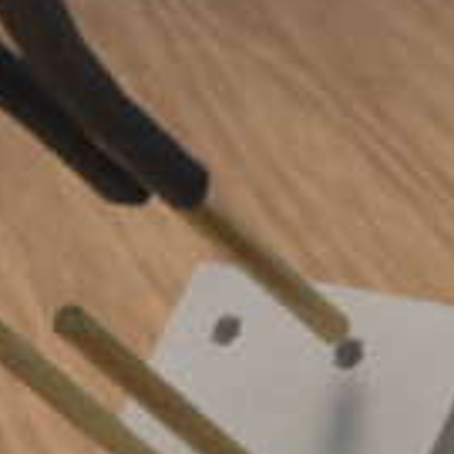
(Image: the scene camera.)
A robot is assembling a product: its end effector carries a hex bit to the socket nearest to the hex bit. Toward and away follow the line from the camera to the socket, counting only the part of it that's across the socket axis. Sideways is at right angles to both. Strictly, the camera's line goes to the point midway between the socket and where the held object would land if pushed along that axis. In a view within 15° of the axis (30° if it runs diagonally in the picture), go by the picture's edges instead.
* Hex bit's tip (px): (338, 332)
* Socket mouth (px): (347, 354)
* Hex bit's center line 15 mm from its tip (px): (262, 265)
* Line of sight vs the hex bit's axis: 49°
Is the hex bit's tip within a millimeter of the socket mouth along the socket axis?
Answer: No
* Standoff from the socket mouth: 3.2 mm
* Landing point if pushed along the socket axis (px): (353, 346)
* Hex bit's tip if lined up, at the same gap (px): (332, 340)
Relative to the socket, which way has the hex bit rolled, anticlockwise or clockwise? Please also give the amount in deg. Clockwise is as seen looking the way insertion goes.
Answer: Hard to tell from this view: probably between 21° clockwise and 13° anticlockwise. A closer look or another angle would help.
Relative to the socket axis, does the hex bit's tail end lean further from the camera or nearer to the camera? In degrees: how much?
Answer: 3° further
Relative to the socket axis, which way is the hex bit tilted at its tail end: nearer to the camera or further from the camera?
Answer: Further
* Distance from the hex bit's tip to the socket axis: 1.2 mm
